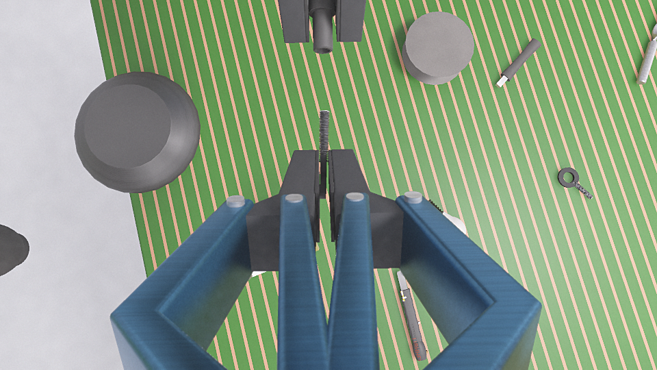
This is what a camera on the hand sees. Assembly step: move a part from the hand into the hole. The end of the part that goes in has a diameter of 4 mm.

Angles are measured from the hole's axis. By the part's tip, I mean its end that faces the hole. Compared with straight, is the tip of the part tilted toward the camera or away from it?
The tip is tilted 3° toward the camera.
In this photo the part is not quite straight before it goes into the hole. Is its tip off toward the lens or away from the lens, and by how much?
Toward the lens, 3°
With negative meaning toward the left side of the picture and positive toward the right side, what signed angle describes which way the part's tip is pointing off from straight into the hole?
+2°
